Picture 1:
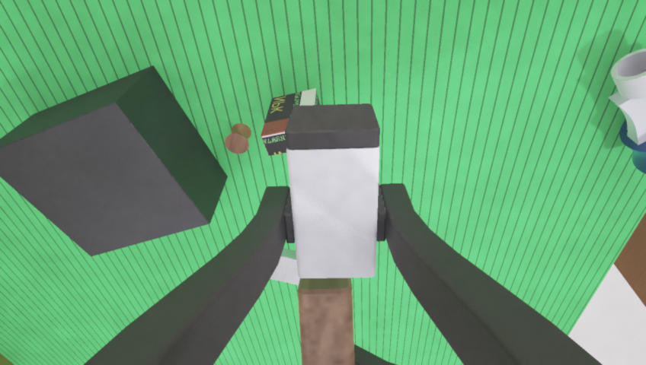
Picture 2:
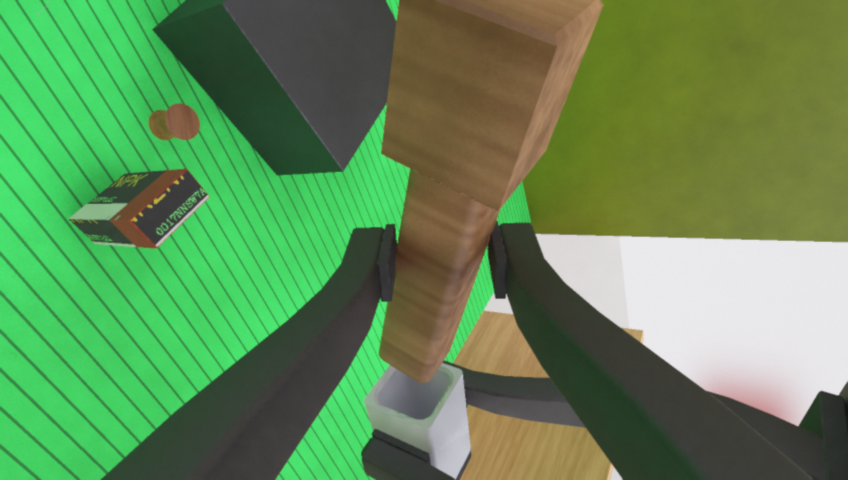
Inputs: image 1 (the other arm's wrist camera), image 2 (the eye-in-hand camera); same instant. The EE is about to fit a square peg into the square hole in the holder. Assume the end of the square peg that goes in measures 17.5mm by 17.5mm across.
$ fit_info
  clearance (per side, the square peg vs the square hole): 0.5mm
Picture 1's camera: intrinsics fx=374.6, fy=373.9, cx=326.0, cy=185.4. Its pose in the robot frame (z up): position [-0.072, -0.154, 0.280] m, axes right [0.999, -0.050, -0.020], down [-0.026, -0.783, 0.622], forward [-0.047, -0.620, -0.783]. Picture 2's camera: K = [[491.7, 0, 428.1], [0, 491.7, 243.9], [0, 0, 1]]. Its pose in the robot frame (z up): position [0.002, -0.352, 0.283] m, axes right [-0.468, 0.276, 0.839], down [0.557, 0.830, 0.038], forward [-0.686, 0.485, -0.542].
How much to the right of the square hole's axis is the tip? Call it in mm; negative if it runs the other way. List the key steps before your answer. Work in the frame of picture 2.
Tip at [414, 351], square hole at [413, 386]
Gap along the axis ≈ 10.9 mm
Pushed straight in, it lands at [419, 375]
Its miss has a component of 7.3 px to the right
Scale that way ≈ 3.28 px/mm
Offset = 7.3 / 3.28 = 2.2 mm
Final answer: 2.2
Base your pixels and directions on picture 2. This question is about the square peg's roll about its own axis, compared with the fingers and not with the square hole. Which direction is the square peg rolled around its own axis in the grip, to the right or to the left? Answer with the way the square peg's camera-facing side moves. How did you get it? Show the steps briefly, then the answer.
Across its tip, its midline runs from [393, 338] to [437, 364]
Square in the fingers, that would run from [389, 348] to [440, 354]
So it's rolled about 29° to the left
Final answer: left
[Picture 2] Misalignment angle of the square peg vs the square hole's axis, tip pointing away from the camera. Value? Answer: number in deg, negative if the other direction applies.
12
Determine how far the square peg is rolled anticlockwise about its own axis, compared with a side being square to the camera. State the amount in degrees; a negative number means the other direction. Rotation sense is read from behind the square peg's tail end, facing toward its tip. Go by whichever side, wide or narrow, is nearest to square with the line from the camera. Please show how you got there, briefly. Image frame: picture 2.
Across its tip, its midline runs from [393, 338] to [437, 364]
Square to the camera, that would run from [389, 344] to [439, 358]
So it's rolled about 18° clockwise
Final answer: -18
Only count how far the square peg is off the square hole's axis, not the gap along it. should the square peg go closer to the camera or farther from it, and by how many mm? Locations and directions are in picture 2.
closer to the camera, 3.5 mm
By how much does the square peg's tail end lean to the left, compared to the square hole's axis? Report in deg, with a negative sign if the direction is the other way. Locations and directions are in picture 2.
-14
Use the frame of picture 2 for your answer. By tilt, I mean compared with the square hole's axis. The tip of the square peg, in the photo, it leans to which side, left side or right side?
left
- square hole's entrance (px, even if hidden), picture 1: [336, 253]
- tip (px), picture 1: [325, 279]
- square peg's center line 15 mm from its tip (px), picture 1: [326, 320]
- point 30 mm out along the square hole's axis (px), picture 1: [338, 320]
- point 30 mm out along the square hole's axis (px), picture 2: [399, 313]
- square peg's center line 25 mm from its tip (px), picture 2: [428, 298]
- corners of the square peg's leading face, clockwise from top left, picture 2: [406, 321], [449, 346], [424, 384], [378, 356]
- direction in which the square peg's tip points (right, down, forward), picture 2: [-0.17, 0.70, 0.69]
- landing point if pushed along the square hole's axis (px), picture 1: [323, 252]
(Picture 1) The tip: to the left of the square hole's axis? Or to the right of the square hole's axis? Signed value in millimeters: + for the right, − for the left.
-4.1
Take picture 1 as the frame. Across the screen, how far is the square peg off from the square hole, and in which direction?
4.1 mm to the left
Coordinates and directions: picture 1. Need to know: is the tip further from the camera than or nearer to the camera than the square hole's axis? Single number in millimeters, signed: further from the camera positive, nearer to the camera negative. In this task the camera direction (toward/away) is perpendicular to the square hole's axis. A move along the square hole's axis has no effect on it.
0.6
